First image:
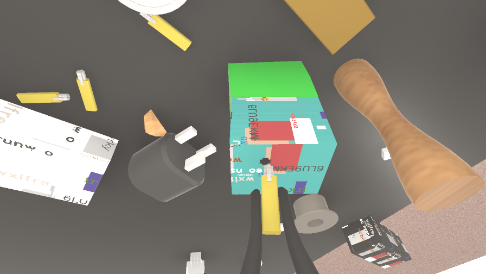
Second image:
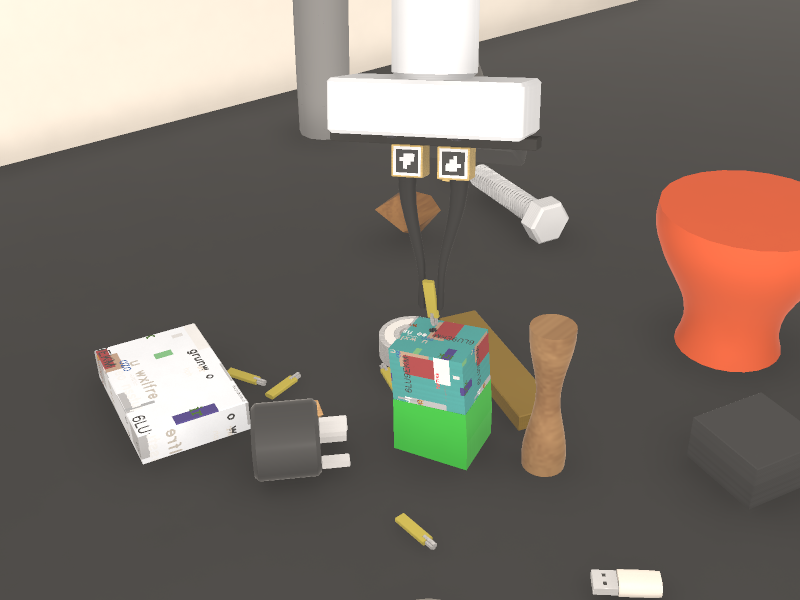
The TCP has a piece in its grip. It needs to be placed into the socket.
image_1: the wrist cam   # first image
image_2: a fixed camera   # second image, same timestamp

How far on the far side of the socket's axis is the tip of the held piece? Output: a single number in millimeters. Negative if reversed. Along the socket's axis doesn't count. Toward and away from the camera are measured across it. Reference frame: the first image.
-1
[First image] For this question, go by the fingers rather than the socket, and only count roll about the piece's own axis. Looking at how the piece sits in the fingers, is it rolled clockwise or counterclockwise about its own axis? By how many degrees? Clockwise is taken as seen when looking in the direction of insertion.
Unclear from this view: probably between 24° clockwise and 17° counterclockwise. A closer look or another angle would help.
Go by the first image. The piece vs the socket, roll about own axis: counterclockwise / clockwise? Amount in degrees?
Can't tell exactly from this view: somewhere between 14° clockwise and 27° counterclockwise. I'd look again from closer, or from another side.
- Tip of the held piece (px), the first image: (268, 167)
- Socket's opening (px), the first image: (265, 161)
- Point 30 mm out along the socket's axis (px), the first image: (272, 229)
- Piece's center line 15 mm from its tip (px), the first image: (269, 199)
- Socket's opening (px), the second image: (433, 330)
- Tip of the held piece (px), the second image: (434, 324)
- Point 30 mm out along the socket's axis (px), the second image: (429, 282)
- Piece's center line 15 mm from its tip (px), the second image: (431, 300)
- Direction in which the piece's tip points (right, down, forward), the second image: [0.14, 0.84, 0.52]
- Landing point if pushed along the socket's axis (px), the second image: (435, 329)
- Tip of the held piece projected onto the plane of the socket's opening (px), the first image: (267, 160)
